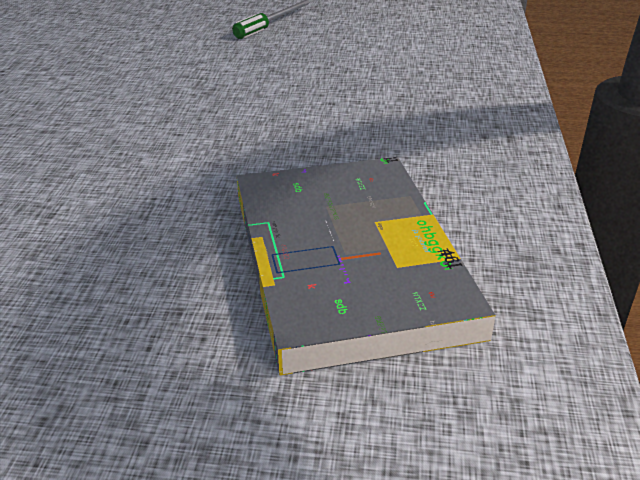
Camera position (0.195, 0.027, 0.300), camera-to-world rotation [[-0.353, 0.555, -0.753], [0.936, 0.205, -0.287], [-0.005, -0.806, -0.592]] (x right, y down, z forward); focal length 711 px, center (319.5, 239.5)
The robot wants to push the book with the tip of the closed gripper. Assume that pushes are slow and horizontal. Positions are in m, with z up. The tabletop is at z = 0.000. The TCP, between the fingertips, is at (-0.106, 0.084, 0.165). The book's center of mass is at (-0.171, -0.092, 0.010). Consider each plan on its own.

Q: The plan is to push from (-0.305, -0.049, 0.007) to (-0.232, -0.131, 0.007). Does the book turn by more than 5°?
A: Yes.

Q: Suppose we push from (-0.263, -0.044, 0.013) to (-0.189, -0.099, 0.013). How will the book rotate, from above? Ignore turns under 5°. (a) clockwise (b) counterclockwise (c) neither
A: b

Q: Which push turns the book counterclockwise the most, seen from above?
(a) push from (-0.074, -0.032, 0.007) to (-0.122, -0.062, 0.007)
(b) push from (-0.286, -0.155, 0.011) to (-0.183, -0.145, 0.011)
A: (b)

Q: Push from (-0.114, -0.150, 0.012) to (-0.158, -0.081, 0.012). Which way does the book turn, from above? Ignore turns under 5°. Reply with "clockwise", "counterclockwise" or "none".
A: counterclockwise

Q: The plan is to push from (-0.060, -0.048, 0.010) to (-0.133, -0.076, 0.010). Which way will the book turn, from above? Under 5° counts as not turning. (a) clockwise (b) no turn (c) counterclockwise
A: b

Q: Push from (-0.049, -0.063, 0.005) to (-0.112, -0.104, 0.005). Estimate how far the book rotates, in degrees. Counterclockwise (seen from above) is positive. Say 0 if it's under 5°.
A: -12

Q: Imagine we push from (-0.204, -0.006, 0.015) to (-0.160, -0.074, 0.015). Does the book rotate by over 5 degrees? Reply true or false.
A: true

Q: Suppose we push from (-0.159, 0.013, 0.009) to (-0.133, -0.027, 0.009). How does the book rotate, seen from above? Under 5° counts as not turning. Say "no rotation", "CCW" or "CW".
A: CW

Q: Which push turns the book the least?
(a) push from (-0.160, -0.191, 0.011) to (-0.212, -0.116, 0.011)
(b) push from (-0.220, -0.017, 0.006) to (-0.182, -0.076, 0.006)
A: (b)

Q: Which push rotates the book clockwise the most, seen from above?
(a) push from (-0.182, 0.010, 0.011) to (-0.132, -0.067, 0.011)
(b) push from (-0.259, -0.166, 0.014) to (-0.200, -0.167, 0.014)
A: (a)
